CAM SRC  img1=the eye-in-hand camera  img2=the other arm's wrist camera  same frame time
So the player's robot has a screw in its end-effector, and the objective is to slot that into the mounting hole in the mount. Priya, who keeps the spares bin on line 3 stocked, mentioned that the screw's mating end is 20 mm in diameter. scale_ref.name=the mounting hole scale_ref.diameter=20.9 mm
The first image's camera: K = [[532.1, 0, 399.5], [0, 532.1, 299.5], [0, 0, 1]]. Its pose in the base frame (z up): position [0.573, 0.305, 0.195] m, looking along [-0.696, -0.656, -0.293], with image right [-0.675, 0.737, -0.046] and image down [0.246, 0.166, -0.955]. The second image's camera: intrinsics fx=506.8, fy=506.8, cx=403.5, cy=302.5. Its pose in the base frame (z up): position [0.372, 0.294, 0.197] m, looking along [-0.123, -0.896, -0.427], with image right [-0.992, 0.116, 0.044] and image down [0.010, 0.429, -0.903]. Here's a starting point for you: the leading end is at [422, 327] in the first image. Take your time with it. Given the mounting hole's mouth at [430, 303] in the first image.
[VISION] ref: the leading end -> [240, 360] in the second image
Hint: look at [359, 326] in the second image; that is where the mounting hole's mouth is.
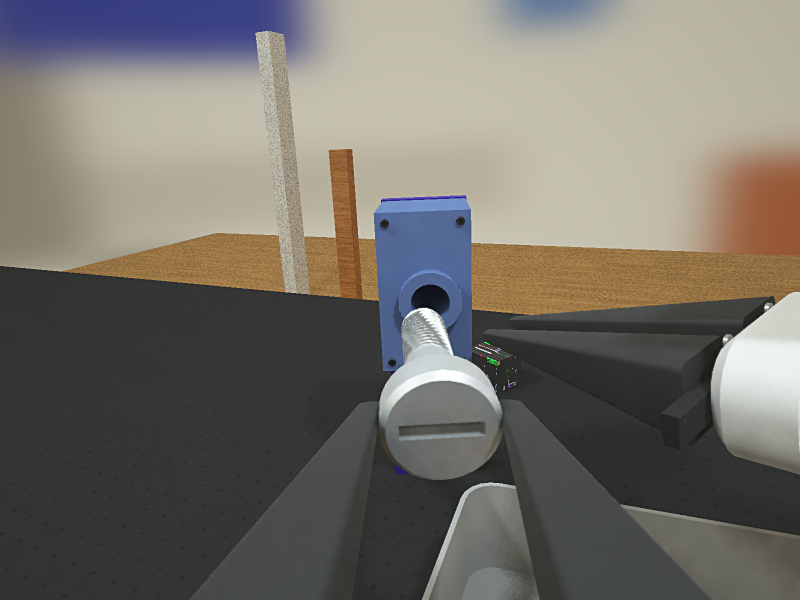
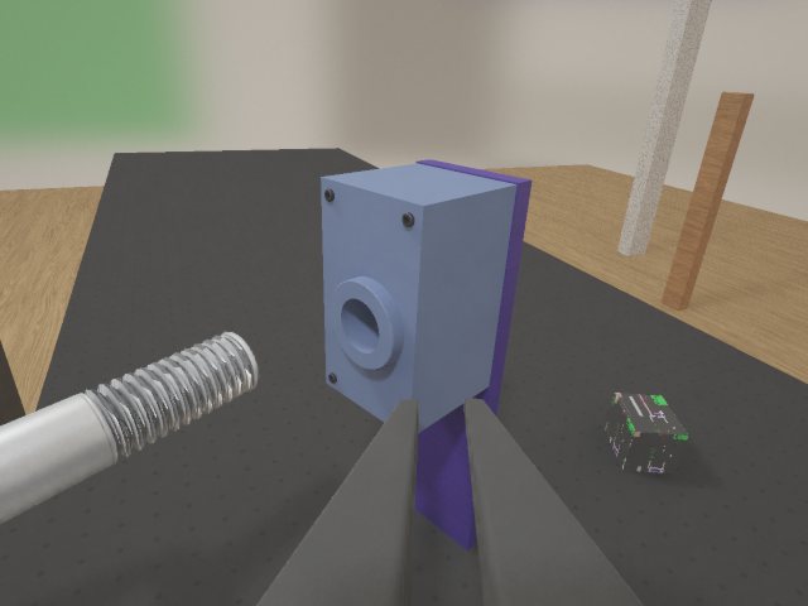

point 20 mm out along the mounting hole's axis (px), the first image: [430, 315]
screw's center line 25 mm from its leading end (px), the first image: [427, 350]
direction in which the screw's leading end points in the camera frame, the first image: [-0.03, -0.32, 0.95]
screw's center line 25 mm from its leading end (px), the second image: [161, 398]
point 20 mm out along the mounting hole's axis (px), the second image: [314, 344]
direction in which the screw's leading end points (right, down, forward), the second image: [0.63, -0.33, 0.70]
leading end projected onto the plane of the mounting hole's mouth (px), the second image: [353, 316]
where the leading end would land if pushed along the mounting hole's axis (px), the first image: [424, 298]

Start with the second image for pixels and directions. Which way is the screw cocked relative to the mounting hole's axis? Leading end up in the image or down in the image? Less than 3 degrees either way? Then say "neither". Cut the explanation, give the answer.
up

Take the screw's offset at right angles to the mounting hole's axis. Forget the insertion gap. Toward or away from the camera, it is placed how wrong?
Too far away from the camera

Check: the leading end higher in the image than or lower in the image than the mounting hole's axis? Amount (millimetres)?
higher, 4.0 mm

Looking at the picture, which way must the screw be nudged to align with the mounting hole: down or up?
Down
